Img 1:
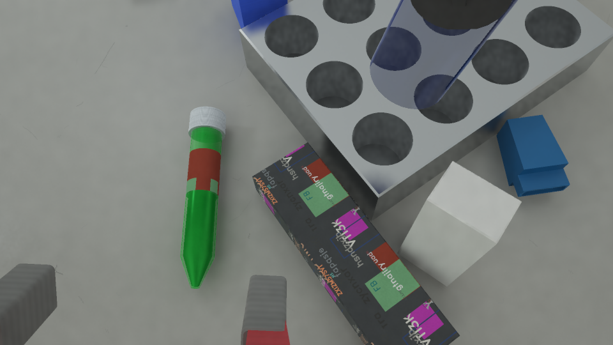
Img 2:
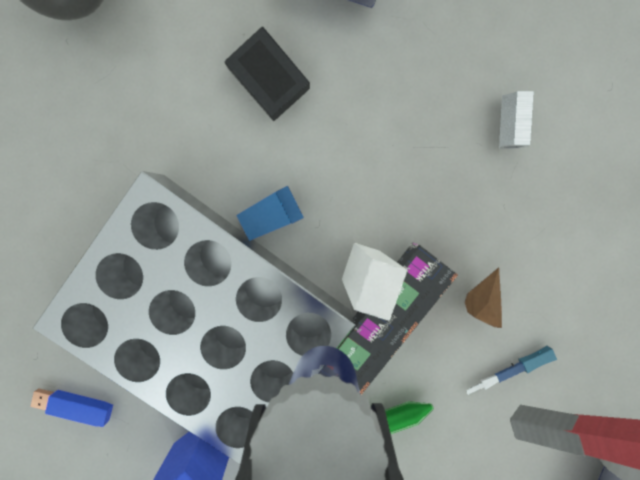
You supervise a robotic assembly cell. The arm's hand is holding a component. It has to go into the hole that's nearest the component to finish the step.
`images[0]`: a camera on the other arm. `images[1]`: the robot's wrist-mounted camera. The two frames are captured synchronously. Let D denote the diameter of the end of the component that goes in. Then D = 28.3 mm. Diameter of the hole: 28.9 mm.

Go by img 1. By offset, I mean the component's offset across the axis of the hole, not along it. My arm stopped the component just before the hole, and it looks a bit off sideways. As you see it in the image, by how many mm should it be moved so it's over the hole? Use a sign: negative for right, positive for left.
+3.4 mm
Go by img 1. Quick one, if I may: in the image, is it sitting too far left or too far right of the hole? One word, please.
right
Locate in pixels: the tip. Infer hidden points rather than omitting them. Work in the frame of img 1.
(407, 76)
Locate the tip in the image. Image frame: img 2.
(325, 376)
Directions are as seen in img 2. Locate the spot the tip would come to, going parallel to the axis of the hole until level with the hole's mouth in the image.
(321, 329)
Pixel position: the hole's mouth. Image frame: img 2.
(308, 334)
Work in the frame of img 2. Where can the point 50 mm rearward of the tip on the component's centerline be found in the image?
(320, 423)
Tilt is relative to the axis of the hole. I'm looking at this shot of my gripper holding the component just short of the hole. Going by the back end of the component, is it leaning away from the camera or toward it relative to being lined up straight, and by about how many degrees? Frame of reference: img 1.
Away from the camera, 3.7°
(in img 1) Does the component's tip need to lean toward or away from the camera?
It needs to lean away from the camera.
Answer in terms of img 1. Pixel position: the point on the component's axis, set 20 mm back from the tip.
(430, 39)
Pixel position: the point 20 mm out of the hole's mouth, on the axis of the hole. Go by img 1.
(387, 116)
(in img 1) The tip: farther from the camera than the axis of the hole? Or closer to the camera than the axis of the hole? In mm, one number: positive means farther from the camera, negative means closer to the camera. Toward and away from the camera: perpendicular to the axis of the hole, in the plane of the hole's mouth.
-7.9
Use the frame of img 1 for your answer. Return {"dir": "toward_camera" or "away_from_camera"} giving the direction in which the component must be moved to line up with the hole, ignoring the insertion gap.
{"dir": "away_from_camera"}
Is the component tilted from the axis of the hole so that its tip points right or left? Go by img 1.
Left
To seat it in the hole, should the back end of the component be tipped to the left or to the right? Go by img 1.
left
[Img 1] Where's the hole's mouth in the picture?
(382, 138)
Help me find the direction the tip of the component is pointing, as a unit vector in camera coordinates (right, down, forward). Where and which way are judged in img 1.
[-0.19, 0.42, 0.89]
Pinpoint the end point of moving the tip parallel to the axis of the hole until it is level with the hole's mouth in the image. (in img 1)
(385, 154)
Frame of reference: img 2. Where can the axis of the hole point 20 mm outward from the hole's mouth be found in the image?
(308, 348)
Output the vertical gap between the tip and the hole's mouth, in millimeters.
60.4 mm
